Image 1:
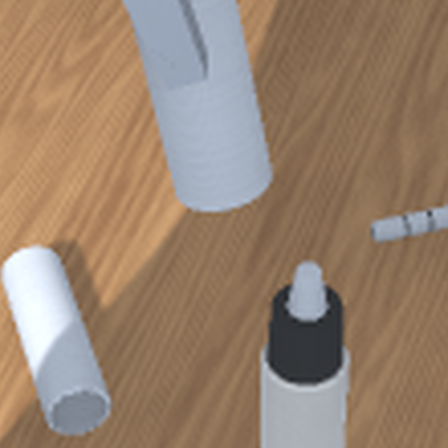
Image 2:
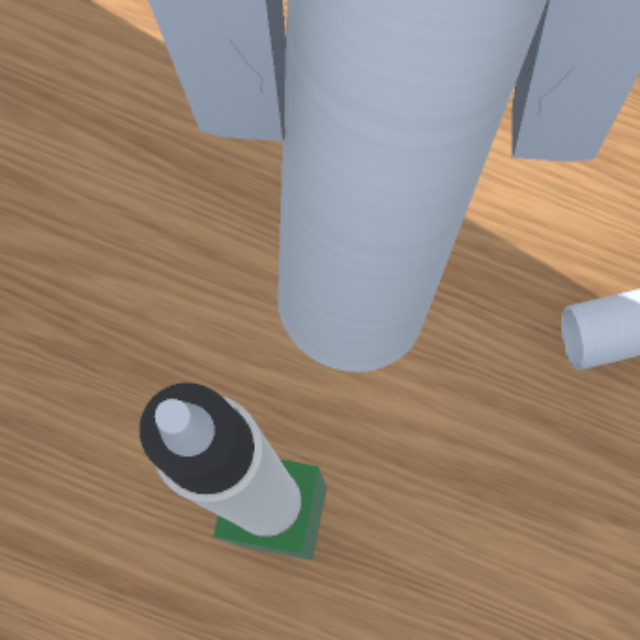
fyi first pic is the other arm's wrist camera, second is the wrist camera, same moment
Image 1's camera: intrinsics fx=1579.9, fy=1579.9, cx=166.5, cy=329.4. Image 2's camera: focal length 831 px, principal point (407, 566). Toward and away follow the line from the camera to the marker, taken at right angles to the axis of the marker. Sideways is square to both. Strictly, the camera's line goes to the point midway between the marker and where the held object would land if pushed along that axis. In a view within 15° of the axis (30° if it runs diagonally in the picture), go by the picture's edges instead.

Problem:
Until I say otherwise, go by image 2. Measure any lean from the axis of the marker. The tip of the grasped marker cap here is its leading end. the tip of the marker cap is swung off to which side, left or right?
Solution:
left
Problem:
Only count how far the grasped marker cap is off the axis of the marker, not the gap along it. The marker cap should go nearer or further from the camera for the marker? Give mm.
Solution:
Nearer, 3.2 mm.
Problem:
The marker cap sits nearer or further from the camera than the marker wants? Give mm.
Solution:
Further, 3.2 mm.
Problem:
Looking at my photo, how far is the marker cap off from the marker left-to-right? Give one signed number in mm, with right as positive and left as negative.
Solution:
+24.8 mm
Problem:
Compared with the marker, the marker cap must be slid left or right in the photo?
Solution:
Left
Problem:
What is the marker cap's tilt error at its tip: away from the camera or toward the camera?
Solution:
The tip is off by 6° toward the camera.
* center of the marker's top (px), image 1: (308, 270)
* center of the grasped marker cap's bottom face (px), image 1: (223, 183)
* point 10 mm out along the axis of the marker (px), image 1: (310, 226)
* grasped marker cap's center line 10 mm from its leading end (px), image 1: (212, 136)
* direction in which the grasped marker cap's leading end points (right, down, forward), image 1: [0.21, 0.76, 0.62]
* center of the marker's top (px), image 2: (172, 416)
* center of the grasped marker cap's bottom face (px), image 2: (352, 304)
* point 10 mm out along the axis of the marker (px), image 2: (150, 396)
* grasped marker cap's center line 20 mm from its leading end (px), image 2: (373, 197)
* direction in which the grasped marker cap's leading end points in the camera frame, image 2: [-0.17, 0.20, 0.96]
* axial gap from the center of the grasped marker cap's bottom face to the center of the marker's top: 1.9 mm
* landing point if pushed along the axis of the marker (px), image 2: (352, 309)
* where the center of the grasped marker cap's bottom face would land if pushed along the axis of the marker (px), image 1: (223, 191)
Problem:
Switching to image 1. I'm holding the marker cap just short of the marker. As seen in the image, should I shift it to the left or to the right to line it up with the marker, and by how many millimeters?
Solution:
To the right, 14.8 mm
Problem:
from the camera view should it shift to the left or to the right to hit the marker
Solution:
to the right
